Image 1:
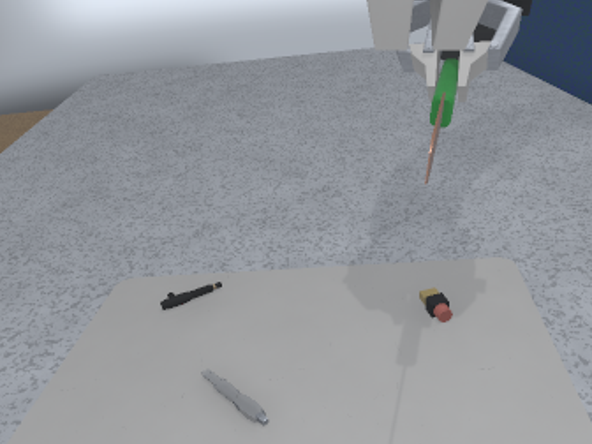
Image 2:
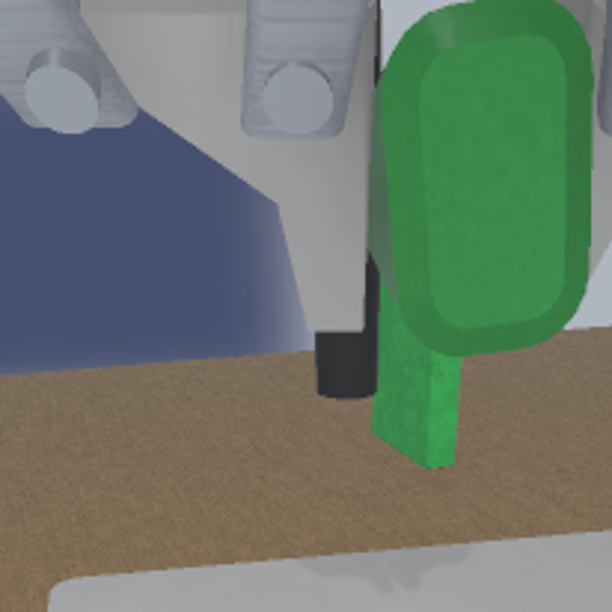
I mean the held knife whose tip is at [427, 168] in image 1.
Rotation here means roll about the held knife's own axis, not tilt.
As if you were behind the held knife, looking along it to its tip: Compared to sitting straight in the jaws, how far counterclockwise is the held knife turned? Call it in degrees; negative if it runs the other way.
7
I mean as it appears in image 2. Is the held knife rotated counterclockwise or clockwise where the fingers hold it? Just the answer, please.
Counterclockwise
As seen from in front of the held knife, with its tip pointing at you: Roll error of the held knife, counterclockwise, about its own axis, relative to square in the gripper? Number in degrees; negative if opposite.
-7
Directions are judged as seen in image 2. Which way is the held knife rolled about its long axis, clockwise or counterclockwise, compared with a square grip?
Counterclockwise
